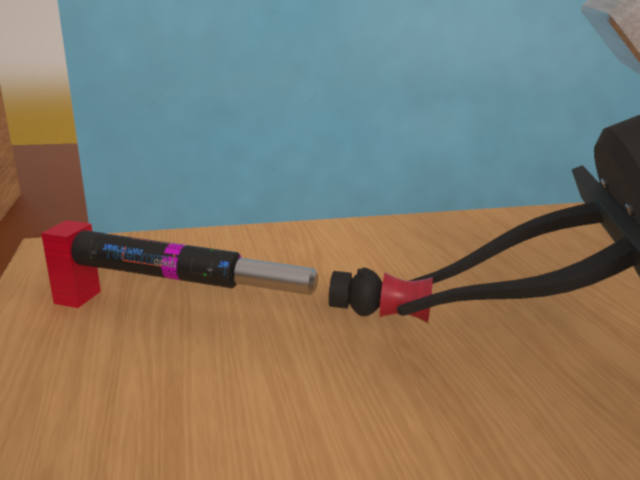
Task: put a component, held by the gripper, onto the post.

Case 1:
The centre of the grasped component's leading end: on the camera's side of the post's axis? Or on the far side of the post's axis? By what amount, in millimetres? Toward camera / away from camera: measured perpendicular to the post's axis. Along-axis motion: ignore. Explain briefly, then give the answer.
Leading end at x=331, y=288, post at x=315, y=282
Gap along the axis ≈ 7.7 mm
Pushed straight on, it lands at x=315, y=286
Its miss has a component of 0.5 px away from the camera
Scale that way ≈ 0.48 px/mm
Offset = 0.5 / 0.48 = 1.0 mm
Answer: 1.0 mm to the far side
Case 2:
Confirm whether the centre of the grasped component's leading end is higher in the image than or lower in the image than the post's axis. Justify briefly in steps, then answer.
Leading end at x=331, y=288, post at x=315, y=282
Gap along the axis ≈ 7.7 mm
Pushed straight on, it lands at x=315, y=286
Its miss has a component of 3.8 px down in the image
Scale that way ≈ 2.12 px/mm
Offset = 3.8 / 2.12 = 1.8 mm
Answer: Lower
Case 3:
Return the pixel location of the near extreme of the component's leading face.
x=329, y=288
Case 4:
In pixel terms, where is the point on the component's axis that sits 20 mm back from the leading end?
x=373, y=293
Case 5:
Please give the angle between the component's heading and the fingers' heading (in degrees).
28
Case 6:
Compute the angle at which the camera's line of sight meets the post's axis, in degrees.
77
